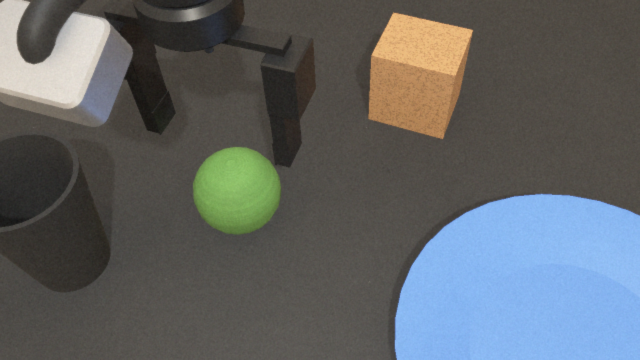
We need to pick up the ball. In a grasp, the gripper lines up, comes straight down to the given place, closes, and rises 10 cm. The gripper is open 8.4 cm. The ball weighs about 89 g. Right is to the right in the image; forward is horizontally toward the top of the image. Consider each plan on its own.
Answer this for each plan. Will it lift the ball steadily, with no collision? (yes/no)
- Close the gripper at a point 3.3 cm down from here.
no
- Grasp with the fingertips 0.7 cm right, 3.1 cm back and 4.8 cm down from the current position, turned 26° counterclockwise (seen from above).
no
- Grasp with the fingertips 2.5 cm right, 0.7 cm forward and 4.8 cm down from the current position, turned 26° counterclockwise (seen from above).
no
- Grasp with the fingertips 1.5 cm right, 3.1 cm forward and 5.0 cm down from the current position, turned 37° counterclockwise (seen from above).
no
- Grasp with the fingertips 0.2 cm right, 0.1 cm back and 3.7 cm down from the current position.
no
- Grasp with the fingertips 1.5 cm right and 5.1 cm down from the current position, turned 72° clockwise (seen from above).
yes
